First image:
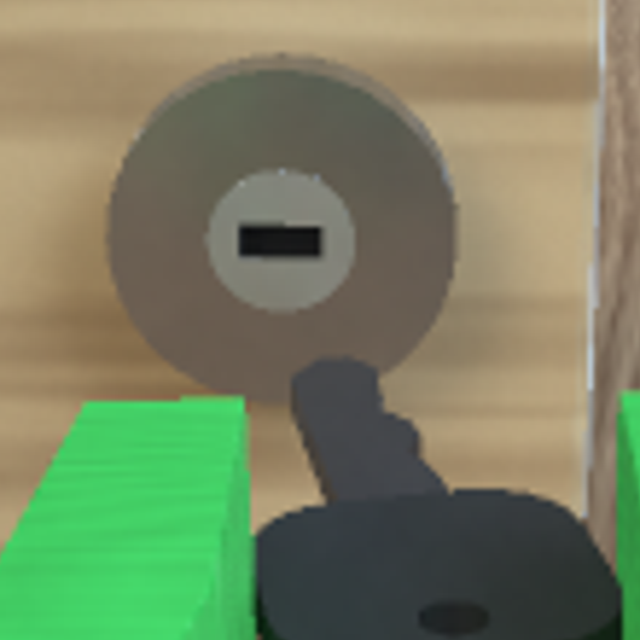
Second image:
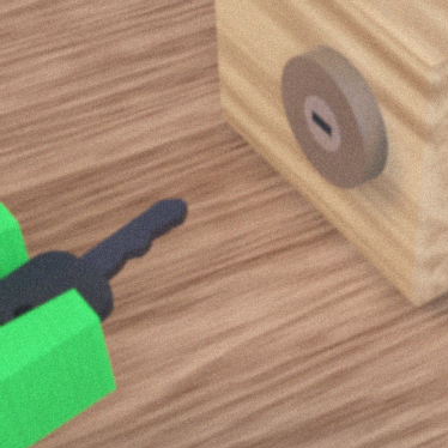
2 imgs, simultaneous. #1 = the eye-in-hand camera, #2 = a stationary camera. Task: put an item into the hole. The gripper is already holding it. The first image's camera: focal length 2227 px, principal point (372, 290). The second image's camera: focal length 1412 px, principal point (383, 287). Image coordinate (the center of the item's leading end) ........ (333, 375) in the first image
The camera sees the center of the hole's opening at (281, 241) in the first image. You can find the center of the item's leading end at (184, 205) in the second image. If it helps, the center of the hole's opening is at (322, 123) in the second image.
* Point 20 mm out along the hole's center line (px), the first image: (267, 316)
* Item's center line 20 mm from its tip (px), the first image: (384, 491)
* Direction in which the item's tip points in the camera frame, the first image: [-0.18, -0.33, 0.93]
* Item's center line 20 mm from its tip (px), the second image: (109, 259)
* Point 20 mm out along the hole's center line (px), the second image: (245, 160)
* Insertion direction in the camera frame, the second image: [0.79, -0.43, 0.43]
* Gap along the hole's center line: 38.9 mm
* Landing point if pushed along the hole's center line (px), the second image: (338, 130)
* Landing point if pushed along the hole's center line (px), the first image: (348, 217)
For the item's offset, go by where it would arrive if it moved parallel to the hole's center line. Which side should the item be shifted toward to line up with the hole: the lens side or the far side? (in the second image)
the far side
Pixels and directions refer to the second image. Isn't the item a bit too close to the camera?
Yes
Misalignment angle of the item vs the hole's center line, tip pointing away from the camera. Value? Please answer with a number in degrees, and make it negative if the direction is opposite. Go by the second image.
+7
